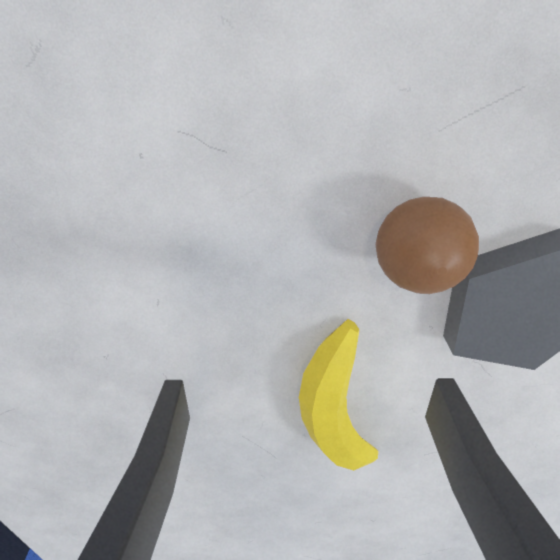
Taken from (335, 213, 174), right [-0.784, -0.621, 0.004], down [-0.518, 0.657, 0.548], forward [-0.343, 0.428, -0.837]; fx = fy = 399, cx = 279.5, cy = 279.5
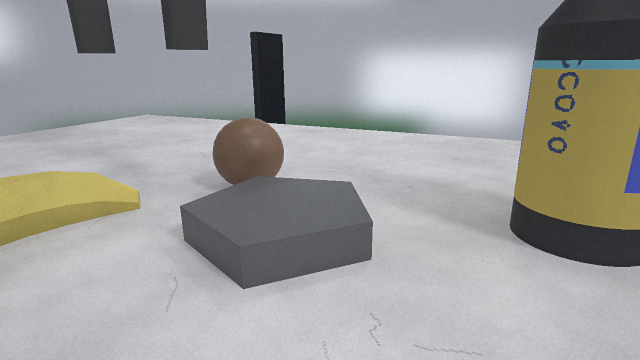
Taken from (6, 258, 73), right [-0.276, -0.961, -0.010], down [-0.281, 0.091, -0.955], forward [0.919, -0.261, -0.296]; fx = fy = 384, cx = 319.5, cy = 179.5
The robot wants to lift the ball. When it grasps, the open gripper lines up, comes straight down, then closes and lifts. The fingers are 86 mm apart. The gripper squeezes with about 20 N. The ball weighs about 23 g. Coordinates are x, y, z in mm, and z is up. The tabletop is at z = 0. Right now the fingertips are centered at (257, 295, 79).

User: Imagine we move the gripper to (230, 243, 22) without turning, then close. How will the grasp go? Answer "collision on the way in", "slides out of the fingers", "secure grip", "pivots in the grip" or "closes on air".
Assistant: secure grip

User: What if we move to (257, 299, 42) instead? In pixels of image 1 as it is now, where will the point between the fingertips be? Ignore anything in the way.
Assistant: (296, 337)
